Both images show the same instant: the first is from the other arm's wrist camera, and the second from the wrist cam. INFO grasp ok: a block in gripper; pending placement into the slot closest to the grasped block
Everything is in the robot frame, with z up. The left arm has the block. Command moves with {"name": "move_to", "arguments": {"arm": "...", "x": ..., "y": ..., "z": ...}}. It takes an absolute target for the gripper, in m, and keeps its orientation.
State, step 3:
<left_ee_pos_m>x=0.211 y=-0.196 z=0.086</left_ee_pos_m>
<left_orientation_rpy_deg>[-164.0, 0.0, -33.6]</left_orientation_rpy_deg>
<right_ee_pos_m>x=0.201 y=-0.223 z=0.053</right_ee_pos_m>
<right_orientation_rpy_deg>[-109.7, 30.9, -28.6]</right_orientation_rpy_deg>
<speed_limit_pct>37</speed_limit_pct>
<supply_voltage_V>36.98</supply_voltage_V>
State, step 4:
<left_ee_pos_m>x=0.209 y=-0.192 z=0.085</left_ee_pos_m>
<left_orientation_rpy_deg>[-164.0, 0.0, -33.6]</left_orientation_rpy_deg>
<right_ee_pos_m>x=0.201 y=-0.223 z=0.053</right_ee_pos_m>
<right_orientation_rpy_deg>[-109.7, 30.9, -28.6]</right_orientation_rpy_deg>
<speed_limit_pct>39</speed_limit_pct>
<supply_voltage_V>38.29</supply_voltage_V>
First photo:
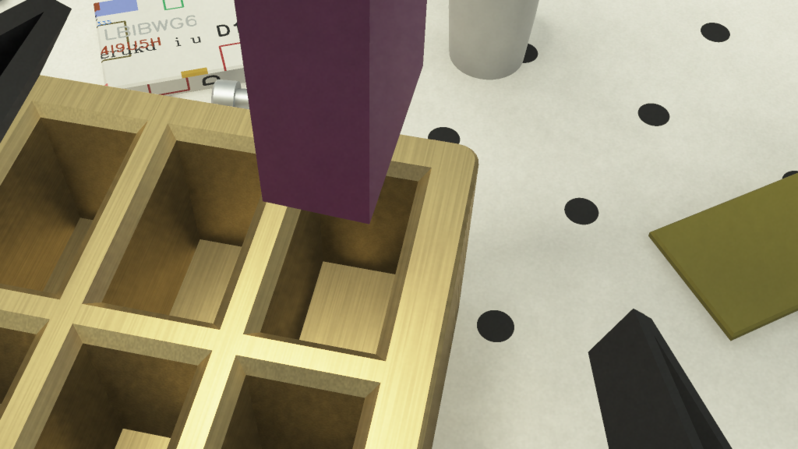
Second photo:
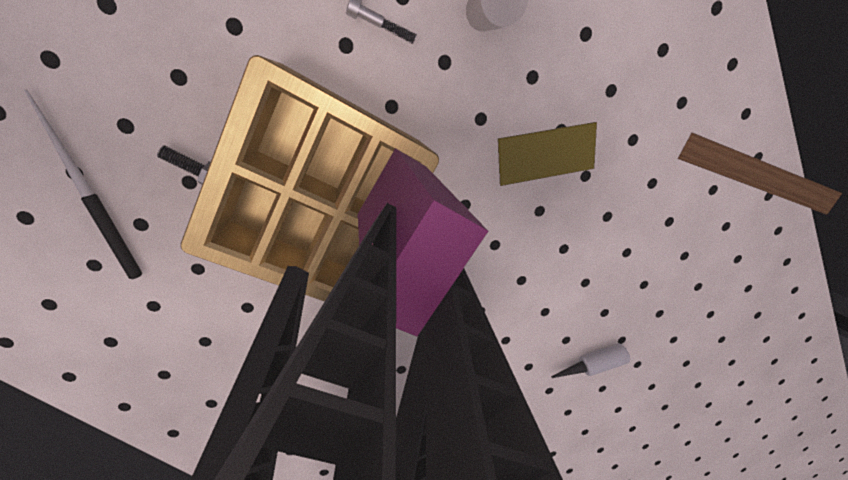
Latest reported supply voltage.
38.29 V
